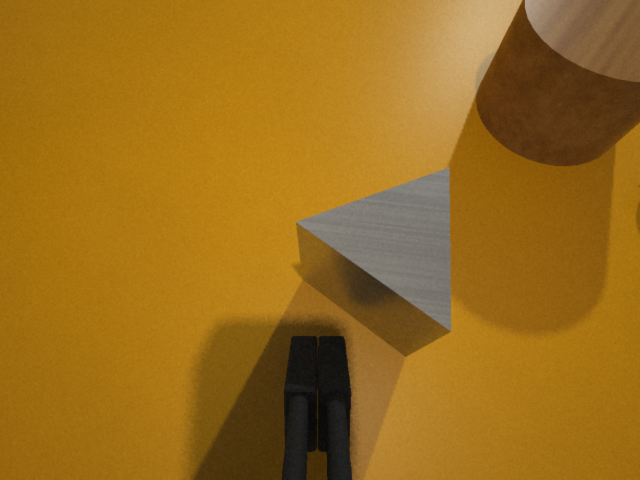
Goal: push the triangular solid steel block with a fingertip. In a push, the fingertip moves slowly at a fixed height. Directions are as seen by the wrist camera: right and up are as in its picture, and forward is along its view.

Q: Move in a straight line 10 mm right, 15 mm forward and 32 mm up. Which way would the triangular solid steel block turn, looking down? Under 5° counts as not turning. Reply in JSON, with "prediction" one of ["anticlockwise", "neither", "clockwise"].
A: {"prediction": "clockwise"}

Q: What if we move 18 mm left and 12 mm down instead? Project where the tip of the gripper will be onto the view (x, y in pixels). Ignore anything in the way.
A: (256, 404)
